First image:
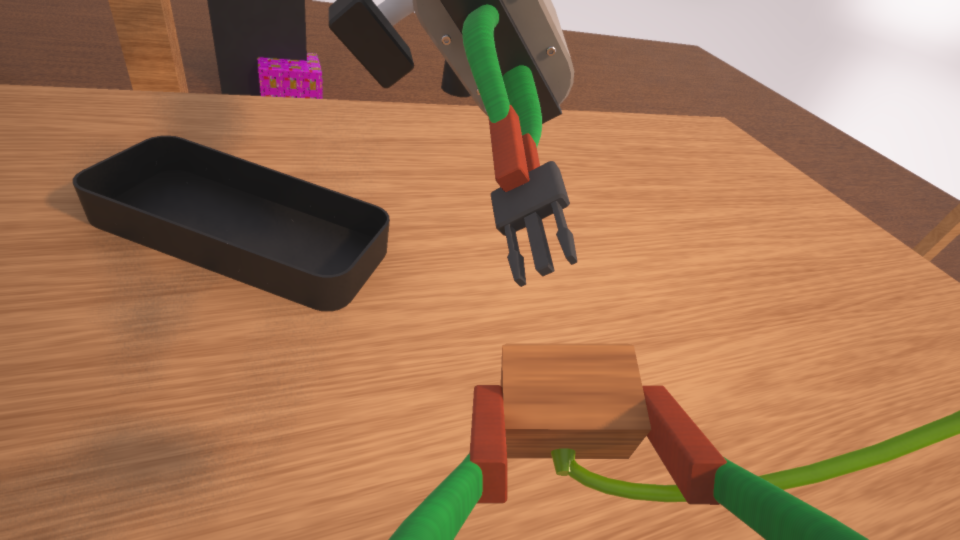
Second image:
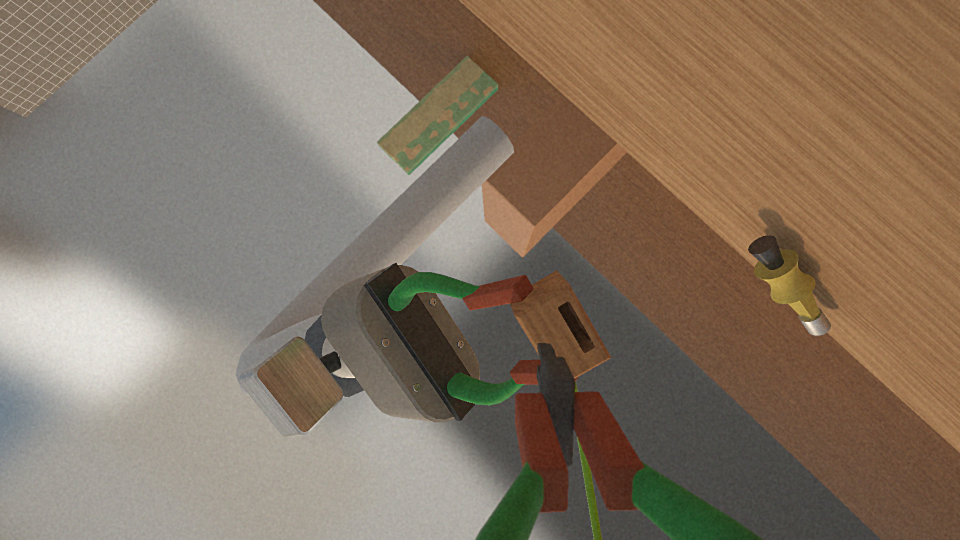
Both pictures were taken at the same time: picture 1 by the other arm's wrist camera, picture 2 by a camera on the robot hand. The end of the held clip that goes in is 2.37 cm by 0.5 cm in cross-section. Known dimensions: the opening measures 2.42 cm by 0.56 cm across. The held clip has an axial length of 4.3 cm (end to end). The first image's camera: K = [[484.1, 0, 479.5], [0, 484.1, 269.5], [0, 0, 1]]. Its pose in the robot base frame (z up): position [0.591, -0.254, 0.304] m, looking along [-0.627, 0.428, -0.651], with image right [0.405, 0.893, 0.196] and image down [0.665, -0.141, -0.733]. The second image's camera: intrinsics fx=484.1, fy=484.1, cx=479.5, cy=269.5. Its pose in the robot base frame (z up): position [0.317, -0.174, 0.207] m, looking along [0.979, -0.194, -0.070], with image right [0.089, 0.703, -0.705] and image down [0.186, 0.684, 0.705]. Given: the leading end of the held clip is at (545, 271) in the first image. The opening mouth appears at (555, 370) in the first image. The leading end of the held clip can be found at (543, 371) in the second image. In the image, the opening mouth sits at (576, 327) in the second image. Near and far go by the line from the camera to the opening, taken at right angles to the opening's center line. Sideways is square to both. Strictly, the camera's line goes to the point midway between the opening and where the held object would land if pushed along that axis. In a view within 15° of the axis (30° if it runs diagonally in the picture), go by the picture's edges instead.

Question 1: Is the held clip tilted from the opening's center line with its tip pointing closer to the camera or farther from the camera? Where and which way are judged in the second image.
farther
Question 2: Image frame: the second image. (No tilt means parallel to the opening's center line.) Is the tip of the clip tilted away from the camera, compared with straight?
Yes
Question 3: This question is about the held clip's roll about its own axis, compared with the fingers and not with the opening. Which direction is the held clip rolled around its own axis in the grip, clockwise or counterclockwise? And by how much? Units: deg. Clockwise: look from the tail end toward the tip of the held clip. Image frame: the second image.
clockwise, 1°
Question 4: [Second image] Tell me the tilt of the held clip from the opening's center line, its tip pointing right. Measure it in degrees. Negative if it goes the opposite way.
+1
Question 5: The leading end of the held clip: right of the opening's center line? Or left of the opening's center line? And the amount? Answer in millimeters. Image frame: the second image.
left, 19.7 mm
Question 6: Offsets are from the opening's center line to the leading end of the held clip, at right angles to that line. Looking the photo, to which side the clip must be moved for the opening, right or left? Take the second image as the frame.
Right
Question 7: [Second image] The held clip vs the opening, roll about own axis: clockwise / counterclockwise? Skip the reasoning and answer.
clockwise
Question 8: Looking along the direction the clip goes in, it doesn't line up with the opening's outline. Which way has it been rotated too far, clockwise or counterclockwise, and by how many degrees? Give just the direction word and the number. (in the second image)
clockwise 31
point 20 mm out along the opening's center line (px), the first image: (550, 318)
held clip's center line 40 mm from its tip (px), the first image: (525, 186)
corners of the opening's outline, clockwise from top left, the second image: (557, 307), (568, 300), (595, 347), (584, 353)
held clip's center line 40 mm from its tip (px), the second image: (558, 418)
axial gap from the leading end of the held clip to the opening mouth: 25.8 mm
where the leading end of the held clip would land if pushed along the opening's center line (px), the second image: (532, 344)
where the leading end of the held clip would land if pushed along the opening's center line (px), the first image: (551, 341)
